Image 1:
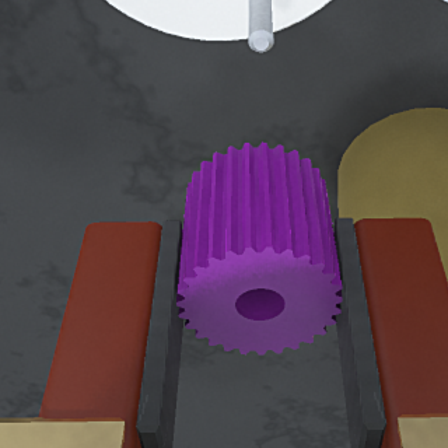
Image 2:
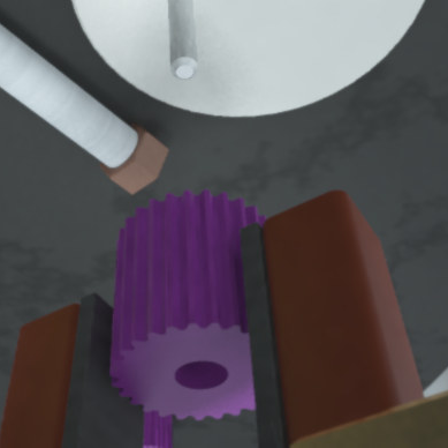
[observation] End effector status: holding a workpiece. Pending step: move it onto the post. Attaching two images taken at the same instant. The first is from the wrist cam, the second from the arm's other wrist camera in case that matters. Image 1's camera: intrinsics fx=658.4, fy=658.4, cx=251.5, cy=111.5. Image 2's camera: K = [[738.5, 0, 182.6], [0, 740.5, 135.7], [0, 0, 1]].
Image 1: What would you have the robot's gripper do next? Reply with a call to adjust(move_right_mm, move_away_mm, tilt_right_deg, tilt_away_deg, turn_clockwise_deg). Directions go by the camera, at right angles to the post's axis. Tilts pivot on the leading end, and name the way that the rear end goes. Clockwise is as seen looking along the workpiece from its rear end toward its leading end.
adjust(1.3, -2.3, -1, 0, 0)
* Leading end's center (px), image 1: (256, 197)
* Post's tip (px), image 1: (261, 43)
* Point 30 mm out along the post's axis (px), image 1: (263, 135)
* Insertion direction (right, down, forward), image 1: [0.00, -0.58, 0.81]
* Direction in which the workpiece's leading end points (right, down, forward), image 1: [-0.02, -0.58, 0.81]
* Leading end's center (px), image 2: (195, 243)
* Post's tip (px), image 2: (184, 72)
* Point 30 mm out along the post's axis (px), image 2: (192, 192)
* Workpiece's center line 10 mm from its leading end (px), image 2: (198, 305)
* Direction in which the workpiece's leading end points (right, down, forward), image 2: [-0.02, -0.67, 0.74]
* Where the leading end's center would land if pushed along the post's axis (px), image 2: (183, 60)
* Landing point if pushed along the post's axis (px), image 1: (254, 54)

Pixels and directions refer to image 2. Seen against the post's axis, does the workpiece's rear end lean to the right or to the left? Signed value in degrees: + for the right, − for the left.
-1
